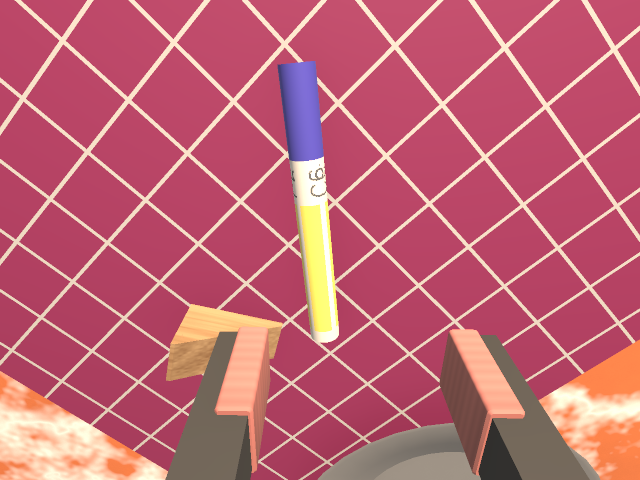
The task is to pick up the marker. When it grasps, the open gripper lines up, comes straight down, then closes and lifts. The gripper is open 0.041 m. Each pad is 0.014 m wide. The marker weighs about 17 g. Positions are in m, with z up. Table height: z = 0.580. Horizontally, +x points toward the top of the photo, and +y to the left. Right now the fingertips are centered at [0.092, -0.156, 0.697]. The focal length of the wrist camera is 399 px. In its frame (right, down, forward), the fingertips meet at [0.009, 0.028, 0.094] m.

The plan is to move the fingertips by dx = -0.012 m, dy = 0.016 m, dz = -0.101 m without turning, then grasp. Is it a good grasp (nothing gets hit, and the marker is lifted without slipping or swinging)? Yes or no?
No

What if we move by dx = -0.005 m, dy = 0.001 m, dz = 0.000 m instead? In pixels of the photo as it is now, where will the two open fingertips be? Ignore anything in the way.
[266, 372] and [436, 374]

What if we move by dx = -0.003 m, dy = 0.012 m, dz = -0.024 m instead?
[238, 309] and [377, 311]
